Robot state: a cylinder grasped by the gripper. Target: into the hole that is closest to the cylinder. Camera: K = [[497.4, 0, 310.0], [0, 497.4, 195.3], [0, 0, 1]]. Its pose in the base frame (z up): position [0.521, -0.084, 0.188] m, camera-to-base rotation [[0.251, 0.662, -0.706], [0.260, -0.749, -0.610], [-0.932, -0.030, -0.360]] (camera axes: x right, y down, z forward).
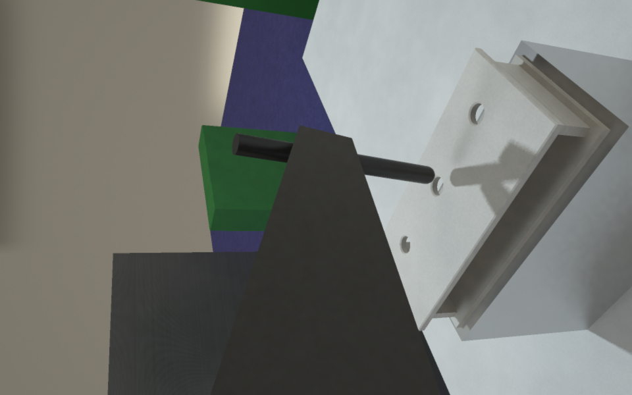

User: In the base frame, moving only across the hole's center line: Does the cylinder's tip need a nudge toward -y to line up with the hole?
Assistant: Yes

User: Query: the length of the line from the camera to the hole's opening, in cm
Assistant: 17.9 cm

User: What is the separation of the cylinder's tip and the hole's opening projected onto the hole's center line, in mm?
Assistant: 6

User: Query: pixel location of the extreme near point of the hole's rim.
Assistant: [442, 186]

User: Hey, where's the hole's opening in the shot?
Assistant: [436, 186]

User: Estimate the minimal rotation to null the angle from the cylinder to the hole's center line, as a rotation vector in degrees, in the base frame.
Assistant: [7, -1, 0]

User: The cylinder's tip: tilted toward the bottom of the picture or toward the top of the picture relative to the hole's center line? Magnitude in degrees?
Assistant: 5° down

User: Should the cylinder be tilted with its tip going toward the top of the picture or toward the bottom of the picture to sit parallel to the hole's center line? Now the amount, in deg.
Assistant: 5° up

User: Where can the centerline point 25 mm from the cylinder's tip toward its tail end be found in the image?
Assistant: [369, 165]

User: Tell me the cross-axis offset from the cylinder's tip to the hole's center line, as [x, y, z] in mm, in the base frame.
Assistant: [-2.9, -6.5, 0.0]

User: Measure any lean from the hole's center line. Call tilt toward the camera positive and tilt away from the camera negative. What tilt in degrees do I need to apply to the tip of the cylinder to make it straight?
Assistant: +5°

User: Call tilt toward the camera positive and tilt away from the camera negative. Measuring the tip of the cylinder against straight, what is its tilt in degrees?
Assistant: -5°

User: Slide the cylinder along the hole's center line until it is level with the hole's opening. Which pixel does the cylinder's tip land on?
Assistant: [448, 176]

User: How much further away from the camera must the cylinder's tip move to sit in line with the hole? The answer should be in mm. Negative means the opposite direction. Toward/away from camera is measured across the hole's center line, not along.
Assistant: 6

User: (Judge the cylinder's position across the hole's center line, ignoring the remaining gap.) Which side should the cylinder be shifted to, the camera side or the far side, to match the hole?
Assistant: The far side, 6 mm.

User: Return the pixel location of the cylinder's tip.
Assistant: [432, 176]
